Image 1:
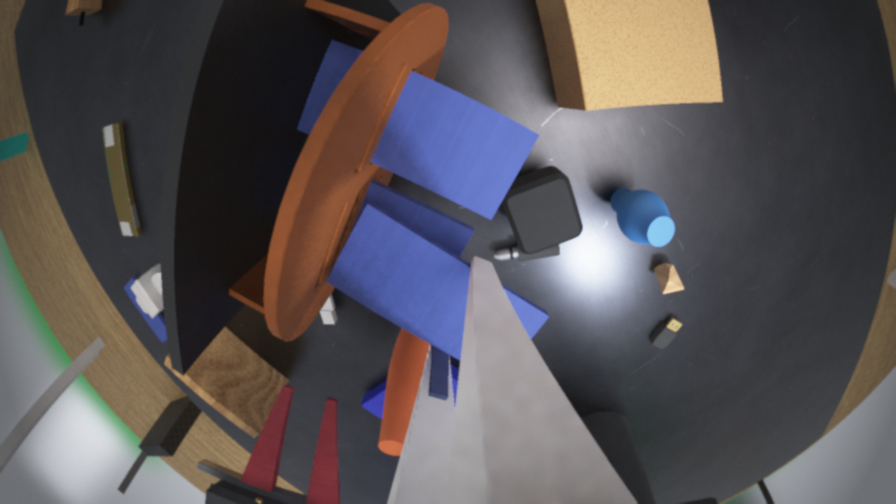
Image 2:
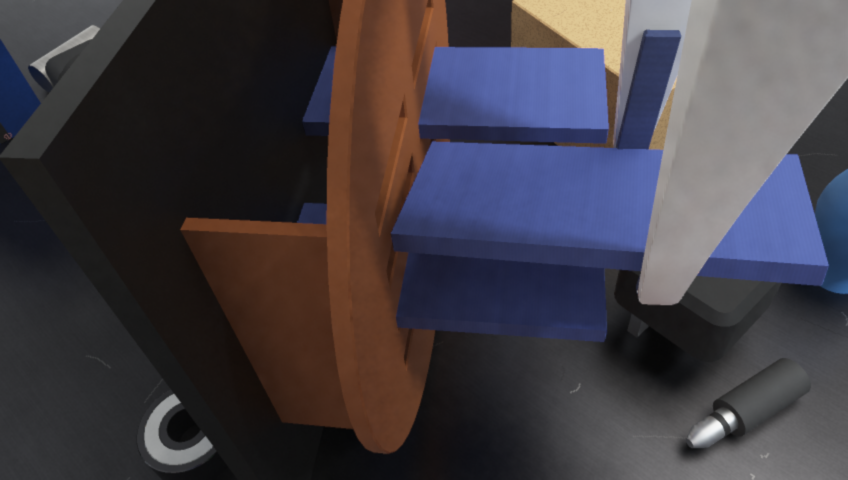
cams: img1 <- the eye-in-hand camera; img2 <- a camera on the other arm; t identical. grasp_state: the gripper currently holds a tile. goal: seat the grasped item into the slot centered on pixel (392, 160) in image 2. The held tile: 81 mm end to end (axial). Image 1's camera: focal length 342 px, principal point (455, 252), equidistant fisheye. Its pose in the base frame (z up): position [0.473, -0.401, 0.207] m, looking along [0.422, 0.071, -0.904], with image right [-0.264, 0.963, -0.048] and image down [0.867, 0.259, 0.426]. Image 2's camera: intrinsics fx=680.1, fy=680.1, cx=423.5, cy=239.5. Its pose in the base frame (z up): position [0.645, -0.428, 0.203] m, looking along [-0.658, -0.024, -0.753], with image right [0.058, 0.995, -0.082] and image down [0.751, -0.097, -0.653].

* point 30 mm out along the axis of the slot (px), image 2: (531, 165)
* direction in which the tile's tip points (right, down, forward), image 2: [-0.96, -0.07, 0.26]
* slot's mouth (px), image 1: (329, 249)
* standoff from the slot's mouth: 3.7 mm

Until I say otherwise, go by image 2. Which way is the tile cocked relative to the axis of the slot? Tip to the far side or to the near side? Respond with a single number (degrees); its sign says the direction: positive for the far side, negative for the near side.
+7

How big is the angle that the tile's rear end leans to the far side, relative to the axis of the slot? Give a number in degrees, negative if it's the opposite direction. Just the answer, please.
-7
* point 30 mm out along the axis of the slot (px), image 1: (404, 285)
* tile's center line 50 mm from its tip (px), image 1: (457, 310)

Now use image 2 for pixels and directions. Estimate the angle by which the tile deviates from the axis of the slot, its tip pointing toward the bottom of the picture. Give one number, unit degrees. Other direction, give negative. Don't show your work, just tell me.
-1

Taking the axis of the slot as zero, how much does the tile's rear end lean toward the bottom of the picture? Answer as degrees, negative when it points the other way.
+1
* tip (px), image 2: (413, 192)
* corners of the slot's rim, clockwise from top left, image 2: (404, 96), (407, 117), (379, 234), (375, 213)

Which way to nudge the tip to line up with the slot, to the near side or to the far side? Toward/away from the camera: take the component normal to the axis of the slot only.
near side

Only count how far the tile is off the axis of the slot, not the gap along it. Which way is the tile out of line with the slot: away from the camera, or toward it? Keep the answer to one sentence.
It is out of line away from the camera.
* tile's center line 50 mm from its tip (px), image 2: (642, 205)

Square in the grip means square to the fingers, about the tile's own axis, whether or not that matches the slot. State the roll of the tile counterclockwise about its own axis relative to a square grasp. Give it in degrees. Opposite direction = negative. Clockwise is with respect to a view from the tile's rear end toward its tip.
-10

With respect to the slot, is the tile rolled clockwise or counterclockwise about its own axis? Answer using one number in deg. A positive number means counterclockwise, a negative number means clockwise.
-9
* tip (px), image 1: (347, 242)
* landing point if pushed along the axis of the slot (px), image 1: (338, 238)
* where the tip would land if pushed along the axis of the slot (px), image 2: (398, 191)
